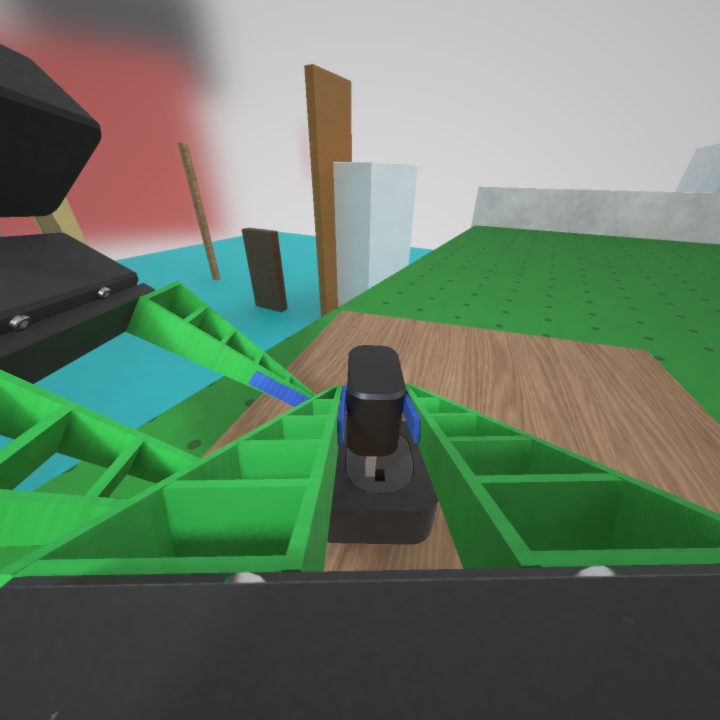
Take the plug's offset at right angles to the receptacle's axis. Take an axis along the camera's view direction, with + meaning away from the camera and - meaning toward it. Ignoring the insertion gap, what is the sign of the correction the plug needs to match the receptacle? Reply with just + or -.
+
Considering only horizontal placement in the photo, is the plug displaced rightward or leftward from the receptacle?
It's displaced leftward.
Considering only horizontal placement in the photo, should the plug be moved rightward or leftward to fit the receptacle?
It should be moved rightward.
